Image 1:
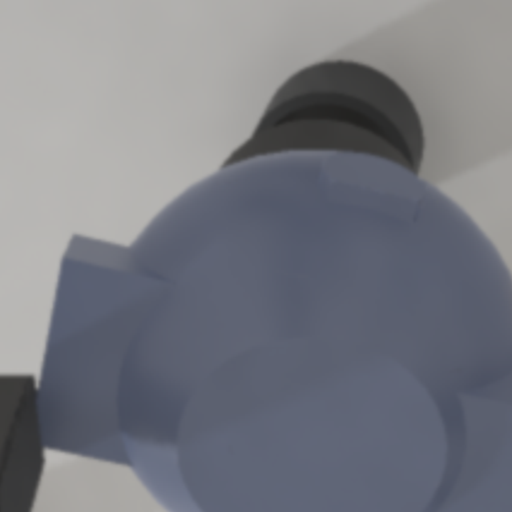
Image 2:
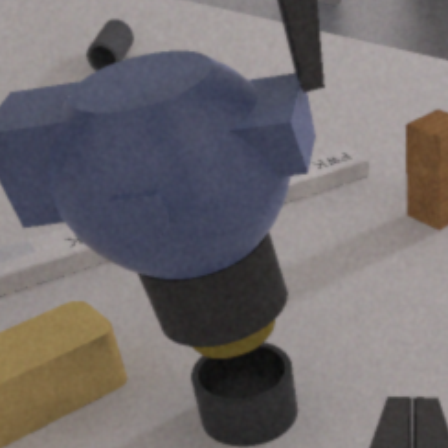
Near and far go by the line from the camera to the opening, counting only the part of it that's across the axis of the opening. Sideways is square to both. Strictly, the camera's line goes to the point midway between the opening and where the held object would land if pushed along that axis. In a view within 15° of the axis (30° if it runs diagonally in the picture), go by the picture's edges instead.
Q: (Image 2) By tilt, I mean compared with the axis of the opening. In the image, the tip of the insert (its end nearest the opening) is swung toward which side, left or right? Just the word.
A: right

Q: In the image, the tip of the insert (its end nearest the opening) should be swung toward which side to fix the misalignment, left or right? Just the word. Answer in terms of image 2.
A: left

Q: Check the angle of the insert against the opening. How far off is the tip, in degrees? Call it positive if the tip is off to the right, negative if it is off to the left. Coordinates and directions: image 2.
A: +8°

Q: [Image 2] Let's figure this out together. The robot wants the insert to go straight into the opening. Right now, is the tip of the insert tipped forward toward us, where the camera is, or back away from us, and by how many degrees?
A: Forward toward us, 2 degrees.

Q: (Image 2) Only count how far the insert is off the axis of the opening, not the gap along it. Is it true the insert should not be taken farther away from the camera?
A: No
